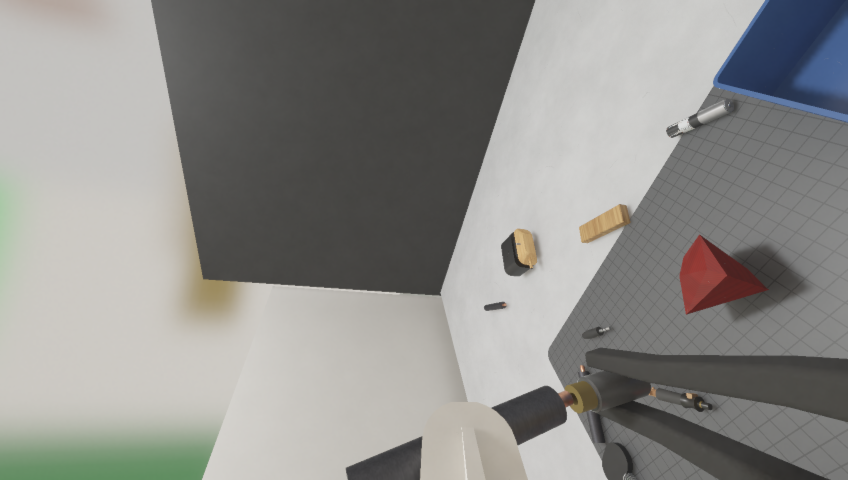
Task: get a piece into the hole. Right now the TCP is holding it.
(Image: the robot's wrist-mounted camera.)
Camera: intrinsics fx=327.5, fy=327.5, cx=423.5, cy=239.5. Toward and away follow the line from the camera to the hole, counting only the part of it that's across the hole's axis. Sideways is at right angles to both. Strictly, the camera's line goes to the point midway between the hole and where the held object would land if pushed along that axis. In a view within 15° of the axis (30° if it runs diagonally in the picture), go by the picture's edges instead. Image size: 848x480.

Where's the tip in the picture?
(568, 397)
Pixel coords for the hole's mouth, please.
(573, 399)
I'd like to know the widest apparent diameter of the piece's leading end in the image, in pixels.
16 px
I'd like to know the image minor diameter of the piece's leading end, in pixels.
8 px
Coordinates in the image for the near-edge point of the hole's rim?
(576, 398)
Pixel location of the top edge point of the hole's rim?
(570, 393)
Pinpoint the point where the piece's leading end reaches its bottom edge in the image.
(572, 404)
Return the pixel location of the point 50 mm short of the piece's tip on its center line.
(425, 460)
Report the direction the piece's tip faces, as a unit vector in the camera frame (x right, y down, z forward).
[0.92, -0.16, 0.36]
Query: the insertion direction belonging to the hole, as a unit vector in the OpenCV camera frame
[0.95, -0.13, 0.27]
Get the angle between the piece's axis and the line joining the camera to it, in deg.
55°
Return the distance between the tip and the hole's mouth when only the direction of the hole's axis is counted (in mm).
21.8 mm
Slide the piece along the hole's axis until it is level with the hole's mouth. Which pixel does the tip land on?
(621, 381)
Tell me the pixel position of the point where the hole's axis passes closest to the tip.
(528, 413)
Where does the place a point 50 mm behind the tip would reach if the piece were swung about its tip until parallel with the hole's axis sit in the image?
(419, 443)
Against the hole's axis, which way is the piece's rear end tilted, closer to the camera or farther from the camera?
Closer
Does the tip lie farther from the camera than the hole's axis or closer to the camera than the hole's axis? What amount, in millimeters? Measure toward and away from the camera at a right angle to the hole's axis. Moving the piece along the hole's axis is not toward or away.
Closer, 31.9 mm
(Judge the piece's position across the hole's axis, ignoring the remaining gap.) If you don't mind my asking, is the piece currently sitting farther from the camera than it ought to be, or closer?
closer
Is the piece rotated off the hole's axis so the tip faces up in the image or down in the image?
Up
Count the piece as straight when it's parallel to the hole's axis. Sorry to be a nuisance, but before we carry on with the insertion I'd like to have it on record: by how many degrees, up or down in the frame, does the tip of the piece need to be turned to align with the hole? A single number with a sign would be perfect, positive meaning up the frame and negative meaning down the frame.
-5°
